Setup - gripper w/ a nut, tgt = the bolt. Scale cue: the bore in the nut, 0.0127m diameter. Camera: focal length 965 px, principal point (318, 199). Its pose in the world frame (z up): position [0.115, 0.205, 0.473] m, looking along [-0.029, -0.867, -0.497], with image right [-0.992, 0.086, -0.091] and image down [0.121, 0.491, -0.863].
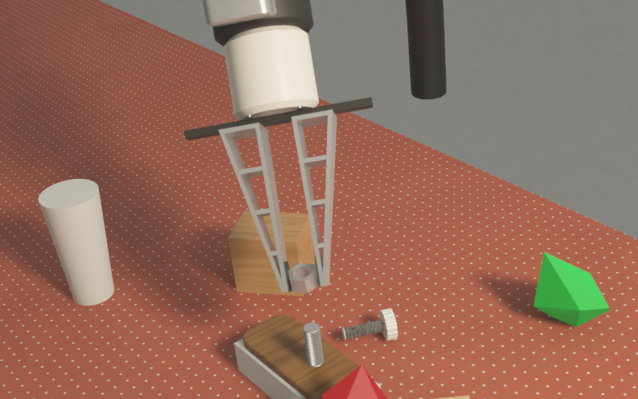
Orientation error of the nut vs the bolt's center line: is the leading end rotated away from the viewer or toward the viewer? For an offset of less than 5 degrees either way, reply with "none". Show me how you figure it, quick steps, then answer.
If it were straight, the nut would be seen about 55° from end-on
It's seen about 54° from end-on
Its tail end leans 55 - 54 = 1° toward the viewer, so its leading end points away from the viewer
Final answer: none
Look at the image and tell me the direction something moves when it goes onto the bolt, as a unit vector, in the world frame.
[0.00, 0.00, -1.00]
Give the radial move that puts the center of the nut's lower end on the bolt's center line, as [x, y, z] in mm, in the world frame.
[-0.4, 0.7, 0.0]
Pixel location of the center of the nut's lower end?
(305, 284)
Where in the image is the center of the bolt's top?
(311, 327)
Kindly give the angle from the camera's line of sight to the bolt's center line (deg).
53 degrees
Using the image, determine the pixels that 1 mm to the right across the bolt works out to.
1.4
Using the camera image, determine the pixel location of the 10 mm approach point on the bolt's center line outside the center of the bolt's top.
(309, 315)
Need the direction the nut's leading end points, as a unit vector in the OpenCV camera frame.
[0.19, 0.84, 0.51]
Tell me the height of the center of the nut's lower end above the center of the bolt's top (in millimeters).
36.2 mm
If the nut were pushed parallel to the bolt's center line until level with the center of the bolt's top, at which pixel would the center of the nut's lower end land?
(310, 326)
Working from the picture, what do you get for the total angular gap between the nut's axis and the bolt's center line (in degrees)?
6 degrees
